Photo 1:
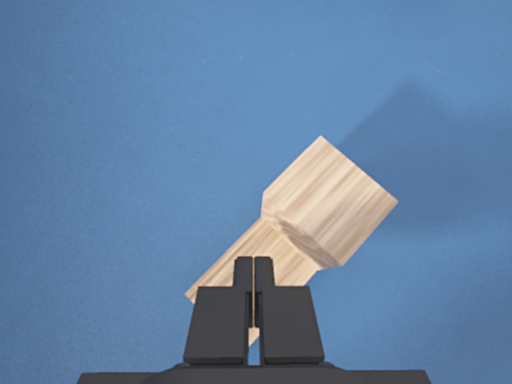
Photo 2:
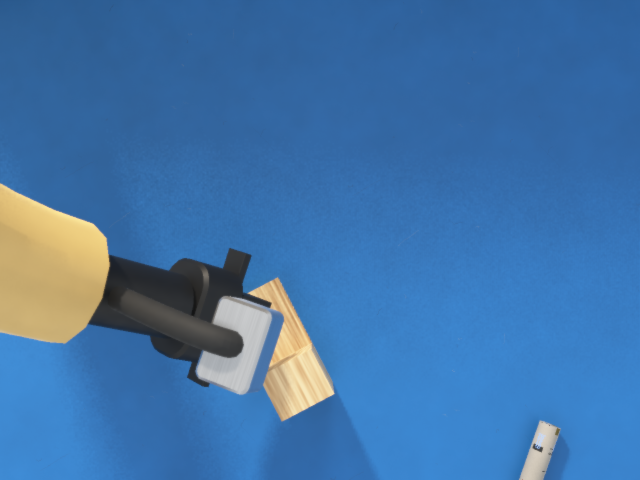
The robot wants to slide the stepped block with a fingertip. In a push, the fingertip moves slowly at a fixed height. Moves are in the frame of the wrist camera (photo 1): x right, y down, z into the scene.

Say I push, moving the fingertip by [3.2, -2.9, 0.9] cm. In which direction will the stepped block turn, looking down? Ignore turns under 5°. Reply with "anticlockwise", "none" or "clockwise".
none

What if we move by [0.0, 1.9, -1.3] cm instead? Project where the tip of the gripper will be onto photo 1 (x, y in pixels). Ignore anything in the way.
[253, 333]

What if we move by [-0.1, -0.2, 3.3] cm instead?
[252, 253]

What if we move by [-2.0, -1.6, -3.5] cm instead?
[184, 251]

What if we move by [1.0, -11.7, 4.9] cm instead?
[271, 46]

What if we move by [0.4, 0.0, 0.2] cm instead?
[263, 273]
